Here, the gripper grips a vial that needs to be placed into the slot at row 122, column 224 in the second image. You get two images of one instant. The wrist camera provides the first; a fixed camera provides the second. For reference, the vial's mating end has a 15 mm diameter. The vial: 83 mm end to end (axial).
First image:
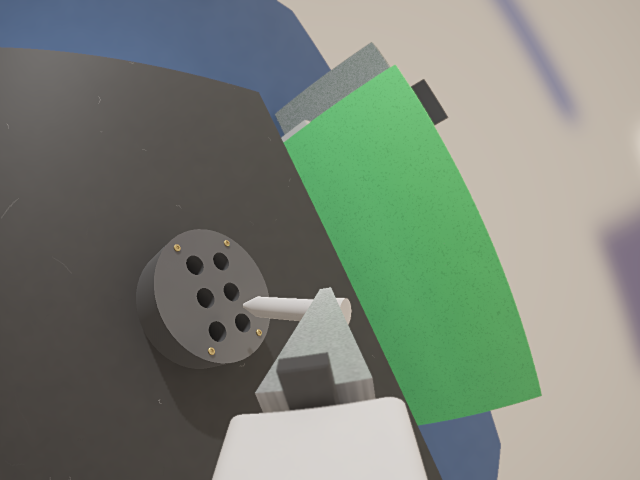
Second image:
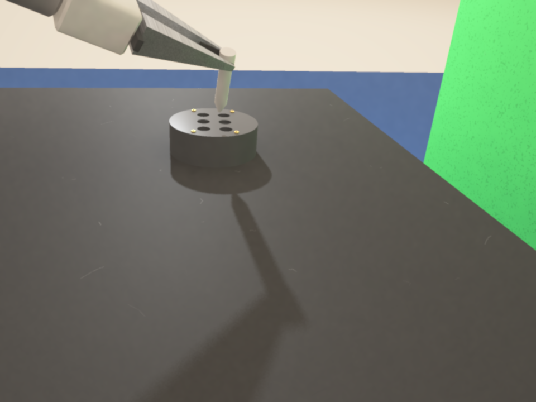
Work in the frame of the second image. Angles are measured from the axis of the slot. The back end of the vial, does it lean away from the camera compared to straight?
No

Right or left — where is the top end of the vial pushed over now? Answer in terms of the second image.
It is pushed over to the right.

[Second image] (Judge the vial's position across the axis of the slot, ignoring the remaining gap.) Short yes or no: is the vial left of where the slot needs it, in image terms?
Yes

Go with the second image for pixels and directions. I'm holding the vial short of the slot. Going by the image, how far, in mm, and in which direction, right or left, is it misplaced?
7.2 mm, left

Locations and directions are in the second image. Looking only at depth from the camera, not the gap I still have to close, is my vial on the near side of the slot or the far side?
It's on the near side.

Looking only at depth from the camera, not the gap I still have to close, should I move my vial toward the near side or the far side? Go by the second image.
Toward the far side.
